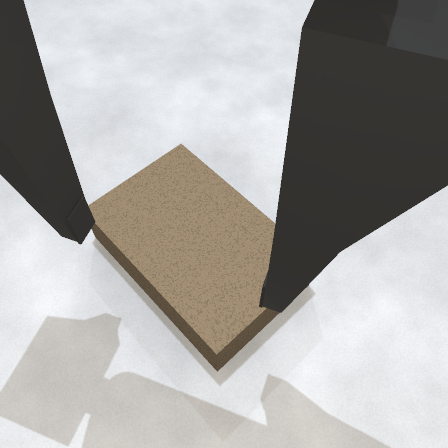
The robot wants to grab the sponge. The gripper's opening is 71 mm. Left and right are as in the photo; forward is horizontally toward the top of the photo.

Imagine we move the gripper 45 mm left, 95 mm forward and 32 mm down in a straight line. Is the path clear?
Yes
